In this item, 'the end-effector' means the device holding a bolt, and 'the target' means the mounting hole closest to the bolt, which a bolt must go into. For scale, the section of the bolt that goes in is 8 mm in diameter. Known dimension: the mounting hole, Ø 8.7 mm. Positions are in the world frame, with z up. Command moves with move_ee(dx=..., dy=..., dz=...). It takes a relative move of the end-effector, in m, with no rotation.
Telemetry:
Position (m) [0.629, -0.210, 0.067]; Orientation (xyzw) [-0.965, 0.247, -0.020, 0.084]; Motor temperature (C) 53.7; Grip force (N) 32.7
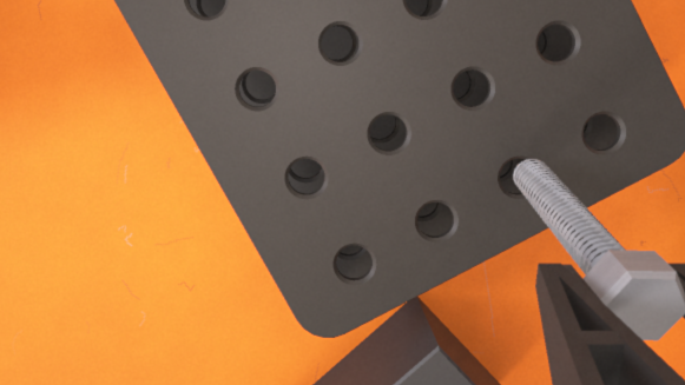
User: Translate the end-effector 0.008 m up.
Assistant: move_ee(dx=0.000, dy=0.000, dz=0.008)
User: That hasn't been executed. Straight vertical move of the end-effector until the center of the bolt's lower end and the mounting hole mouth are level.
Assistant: move_ee(dx=0.000, dy=0.000, dz=-0.004)
